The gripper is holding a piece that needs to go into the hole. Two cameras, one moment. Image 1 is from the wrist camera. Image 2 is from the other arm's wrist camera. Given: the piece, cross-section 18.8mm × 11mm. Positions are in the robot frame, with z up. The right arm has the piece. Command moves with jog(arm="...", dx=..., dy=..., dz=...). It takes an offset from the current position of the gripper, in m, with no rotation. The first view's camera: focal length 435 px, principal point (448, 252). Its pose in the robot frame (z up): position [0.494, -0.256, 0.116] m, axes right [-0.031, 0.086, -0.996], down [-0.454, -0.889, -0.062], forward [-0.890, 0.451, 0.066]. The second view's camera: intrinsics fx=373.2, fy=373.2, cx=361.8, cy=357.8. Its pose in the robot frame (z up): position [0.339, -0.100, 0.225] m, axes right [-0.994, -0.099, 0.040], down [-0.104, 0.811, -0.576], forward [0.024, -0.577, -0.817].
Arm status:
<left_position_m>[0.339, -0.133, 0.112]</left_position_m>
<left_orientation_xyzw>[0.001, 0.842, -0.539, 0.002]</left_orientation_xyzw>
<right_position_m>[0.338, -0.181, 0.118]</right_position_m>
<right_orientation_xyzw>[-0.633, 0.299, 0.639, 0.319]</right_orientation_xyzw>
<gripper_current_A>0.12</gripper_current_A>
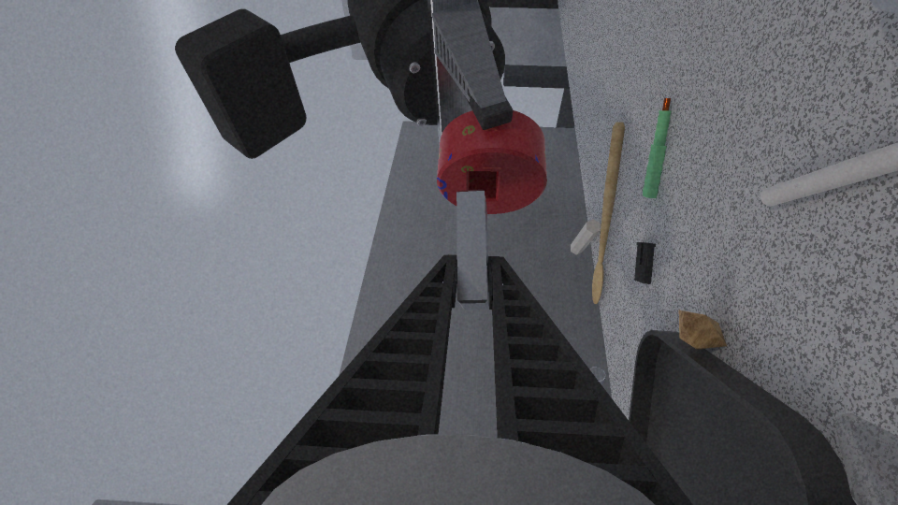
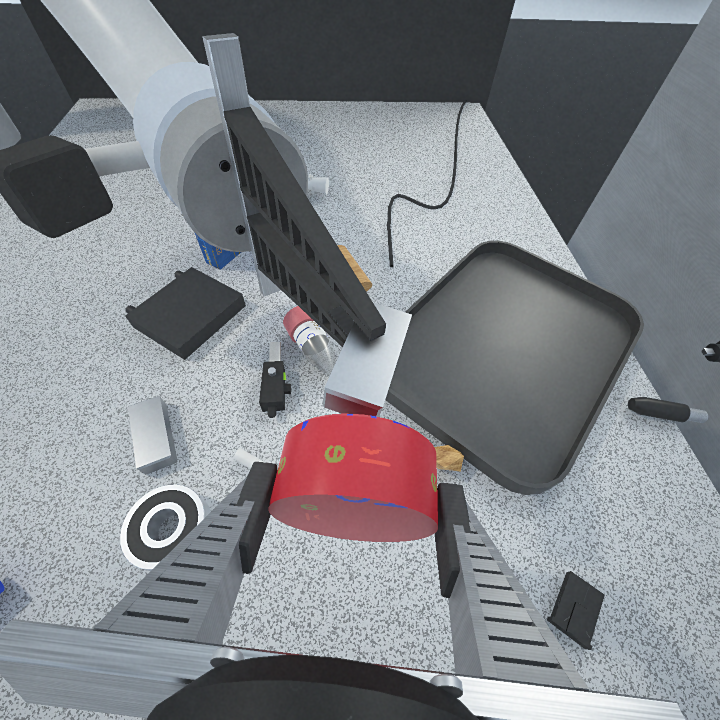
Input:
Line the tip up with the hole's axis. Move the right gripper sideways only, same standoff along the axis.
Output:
jog(arm="right", dx=-0.005, dy=0.000, dz=-0.004)
